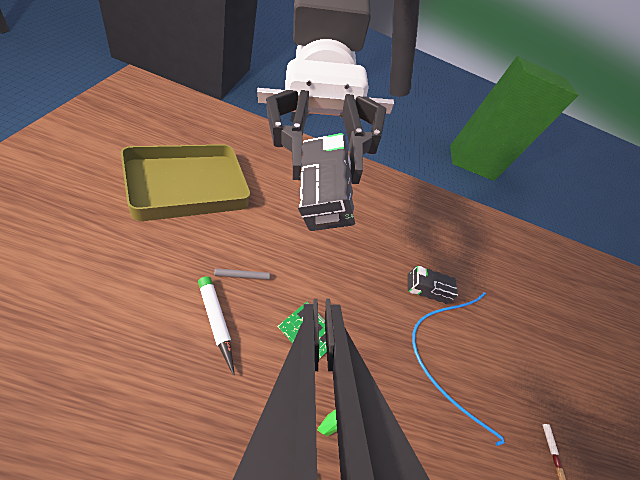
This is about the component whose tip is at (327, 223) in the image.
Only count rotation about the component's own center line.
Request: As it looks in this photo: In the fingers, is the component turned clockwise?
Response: no
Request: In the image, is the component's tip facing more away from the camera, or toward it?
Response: toward
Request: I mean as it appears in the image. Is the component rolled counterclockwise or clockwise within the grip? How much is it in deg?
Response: counterclockwise, 19 degrees
